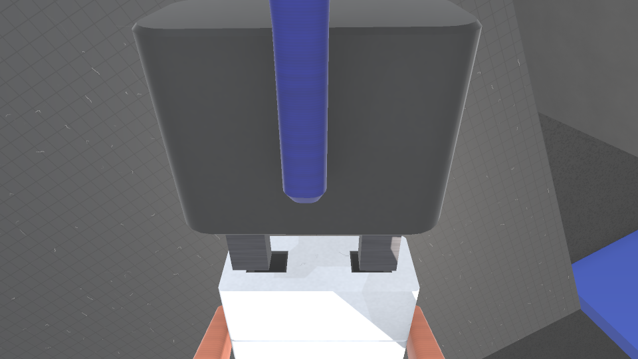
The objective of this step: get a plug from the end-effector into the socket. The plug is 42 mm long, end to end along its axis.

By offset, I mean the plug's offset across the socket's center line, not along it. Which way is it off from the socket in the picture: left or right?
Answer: Left
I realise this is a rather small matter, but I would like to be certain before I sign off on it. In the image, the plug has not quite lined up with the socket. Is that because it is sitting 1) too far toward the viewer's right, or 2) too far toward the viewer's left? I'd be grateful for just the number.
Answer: 2
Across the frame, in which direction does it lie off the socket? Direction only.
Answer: left
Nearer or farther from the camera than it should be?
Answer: nearer
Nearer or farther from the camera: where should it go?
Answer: farther
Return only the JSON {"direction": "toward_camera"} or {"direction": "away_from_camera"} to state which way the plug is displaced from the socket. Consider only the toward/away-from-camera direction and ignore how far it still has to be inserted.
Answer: {"direction": "toward_camera"}
